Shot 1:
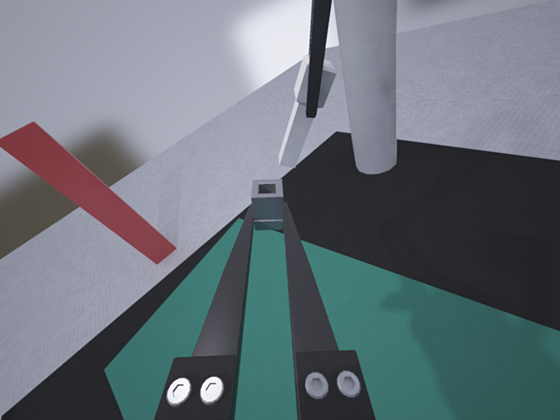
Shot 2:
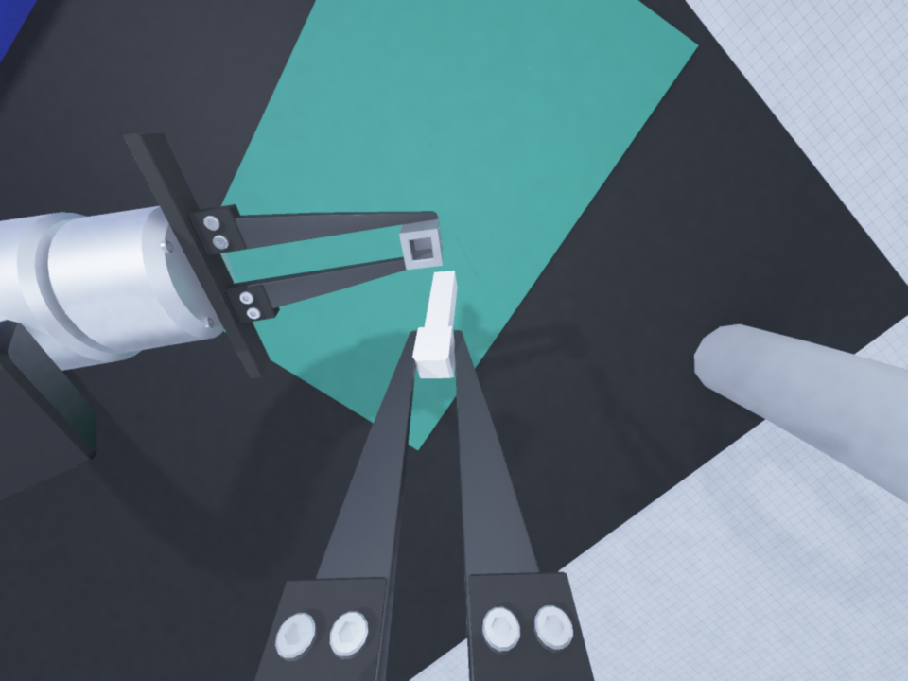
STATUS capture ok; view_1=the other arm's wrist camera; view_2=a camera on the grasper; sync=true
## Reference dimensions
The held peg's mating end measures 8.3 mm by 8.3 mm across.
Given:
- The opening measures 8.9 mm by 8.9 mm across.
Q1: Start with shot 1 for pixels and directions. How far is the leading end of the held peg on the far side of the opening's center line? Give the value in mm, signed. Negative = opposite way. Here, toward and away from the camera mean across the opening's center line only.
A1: 9

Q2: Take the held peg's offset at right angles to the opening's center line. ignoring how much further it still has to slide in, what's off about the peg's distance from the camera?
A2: it's too far

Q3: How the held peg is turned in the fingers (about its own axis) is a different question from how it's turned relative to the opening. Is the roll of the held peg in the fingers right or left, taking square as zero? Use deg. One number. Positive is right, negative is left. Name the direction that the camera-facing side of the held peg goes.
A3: 8

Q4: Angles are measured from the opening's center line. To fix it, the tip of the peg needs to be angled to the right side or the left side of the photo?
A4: It needs to be angled to the right side.

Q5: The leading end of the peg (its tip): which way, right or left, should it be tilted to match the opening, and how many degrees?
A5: Right, 15°

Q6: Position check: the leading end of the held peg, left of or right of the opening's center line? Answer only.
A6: right

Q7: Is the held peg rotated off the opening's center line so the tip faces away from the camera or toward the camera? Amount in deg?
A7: away, 7°
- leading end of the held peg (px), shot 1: (286, 161)
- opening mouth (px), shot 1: (267, 187)
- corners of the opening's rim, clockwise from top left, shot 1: (258, 183), (275, 182), (275, 192), (258, 193)
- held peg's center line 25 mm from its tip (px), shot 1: (302, 116)
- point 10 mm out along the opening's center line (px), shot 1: (266, 171)
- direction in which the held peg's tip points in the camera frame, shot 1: [-0.25, 0.66, 0.71]
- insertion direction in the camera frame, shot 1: [0.01, 0.76, 0.66]
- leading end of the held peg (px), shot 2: (446, 279)
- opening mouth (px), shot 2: (421, 249)
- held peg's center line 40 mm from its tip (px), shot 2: (435, 353)
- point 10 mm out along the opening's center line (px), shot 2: (419, 258)
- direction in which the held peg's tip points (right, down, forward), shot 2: [0.07, -0.74, 0.67]
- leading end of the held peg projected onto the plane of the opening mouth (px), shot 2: (446, 270)
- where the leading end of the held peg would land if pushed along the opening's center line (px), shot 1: (286, 177)

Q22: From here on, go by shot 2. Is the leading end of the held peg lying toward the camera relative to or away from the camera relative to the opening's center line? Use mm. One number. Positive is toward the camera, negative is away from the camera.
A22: -8

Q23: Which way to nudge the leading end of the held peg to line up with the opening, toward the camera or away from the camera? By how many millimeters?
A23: toward, 8 mm
